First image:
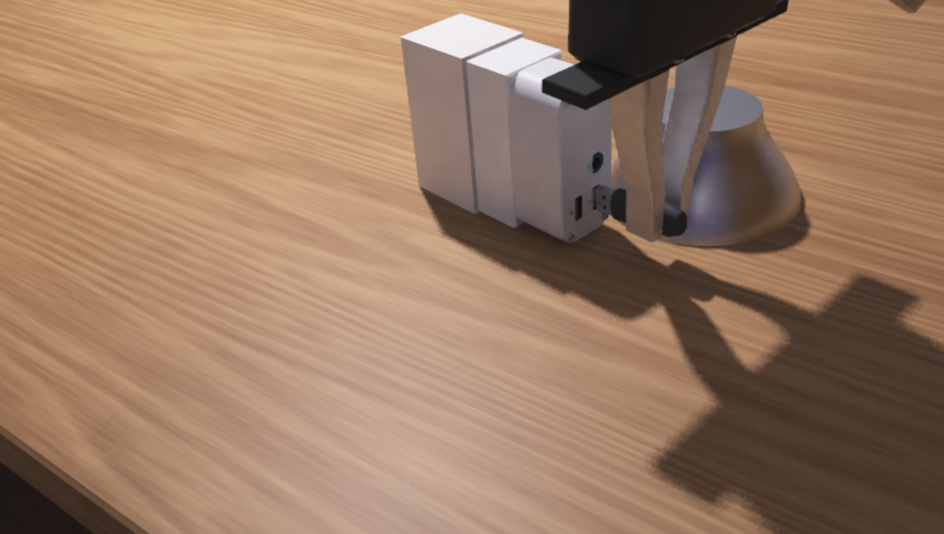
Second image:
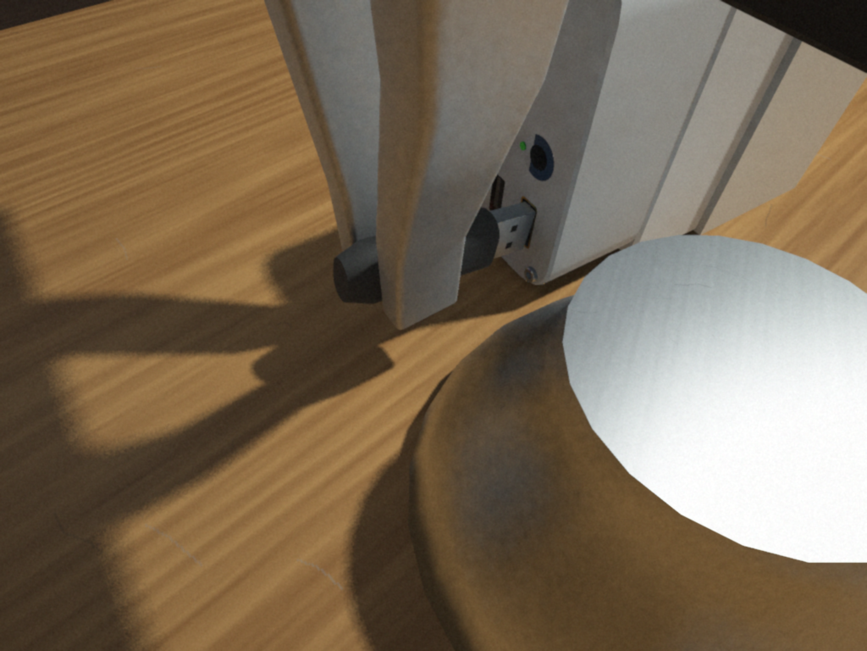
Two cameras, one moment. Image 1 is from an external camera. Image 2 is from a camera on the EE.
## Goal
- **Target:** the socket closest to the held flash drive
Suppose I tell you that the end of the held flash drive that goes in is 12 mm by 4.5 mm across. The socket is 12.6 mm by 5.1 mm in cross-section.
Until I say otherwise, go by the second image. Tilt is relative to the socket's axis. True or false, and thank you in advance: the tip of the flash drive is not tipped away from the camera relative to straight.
False
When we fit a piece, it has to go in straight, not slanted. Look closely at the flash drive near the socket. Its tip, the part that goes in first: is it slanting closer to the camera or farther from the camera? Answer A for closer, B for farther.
B
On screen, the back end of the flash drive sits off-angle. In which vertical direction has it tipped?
Up
